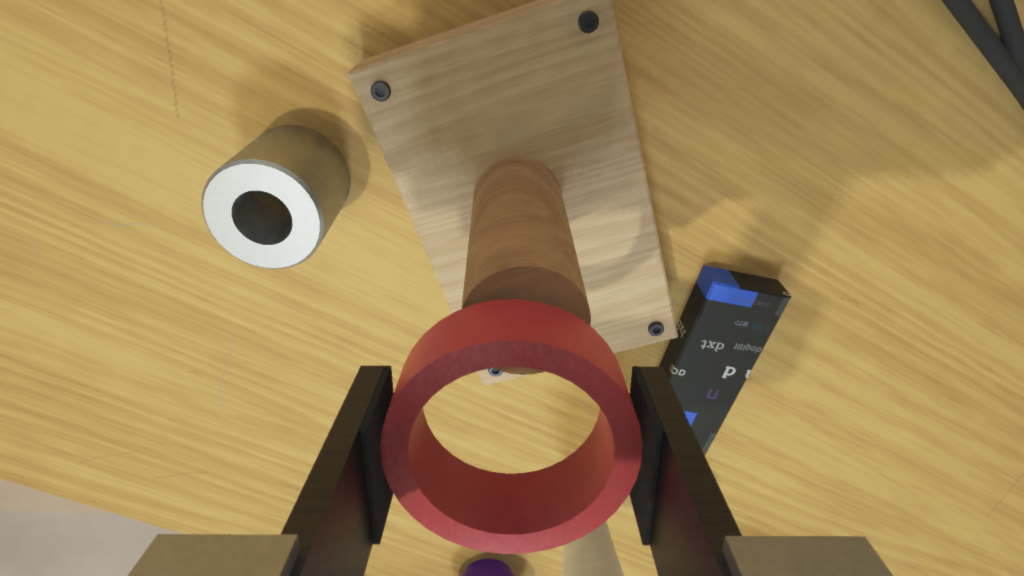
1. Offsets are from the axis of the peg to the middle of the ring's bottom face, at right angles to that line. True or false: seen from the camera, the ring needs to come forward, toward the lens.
True
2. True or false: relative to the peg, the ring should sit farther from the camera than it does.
False
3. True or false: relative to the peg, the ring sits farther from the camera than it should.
True
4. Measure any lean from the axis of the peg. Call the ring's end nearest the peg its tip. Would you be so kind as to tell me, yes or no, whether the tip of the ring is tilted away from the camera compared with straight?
Yes
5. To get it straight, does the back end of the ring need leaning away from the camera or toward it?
Away from the camera
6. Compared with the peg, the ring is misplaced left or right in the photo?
Left
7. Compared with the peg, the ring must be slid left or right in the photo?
Right
